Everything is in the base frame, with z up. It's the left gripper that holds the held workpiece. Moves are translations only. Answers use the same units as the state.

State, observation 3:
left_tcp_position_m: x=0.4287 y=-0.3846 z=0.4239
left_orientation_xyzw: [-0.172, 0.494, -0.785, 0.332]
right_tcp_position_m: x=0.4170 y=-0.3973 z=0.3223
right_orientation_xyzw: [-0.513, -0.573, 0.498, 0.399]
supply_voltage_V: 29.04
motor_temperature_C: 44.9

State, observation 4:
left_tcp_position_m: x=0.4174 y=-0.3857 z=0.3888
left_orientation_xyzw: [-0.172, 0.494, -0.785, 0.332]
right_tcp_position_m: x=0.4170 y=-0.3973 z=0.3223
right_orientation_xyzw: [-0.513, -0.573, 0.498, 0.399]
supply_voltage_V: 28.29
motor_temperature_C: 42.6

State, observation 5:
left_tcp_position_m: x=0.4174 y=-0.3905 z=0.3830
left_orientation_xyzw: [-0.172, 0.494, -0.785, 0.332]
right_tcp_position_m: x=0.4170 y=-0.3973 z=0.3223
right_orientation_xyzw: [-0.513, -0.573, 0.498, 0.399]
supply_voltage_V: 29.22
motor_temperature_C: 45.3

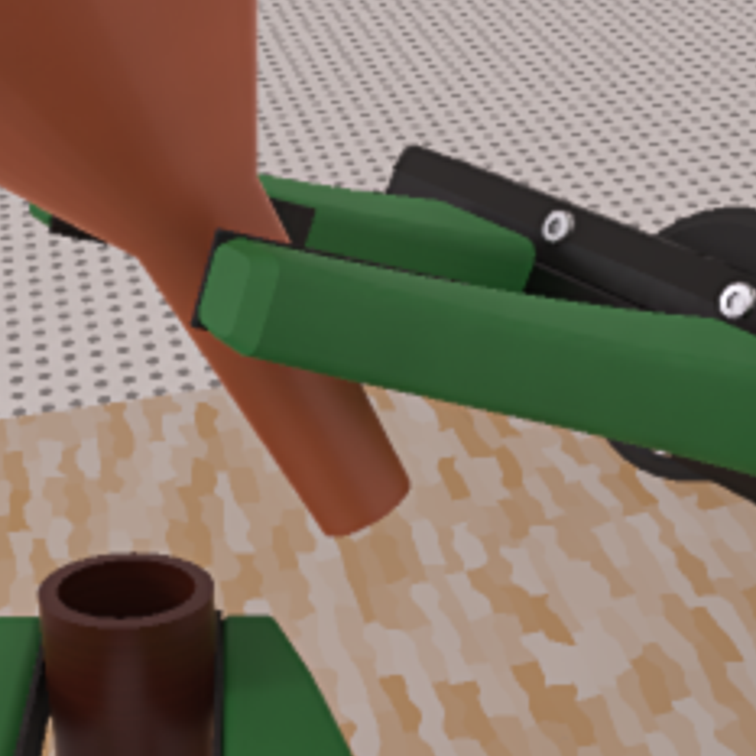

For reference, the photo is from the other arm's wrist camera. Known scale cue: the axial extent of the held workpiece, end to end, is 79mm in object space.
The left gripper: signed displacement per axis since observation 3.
x=-0.0113 y=-0.0059 z=-0.0409
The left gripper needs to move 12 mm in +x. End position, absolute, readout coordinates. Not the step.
x=0.4294 y=-0.3905 z=0.3830
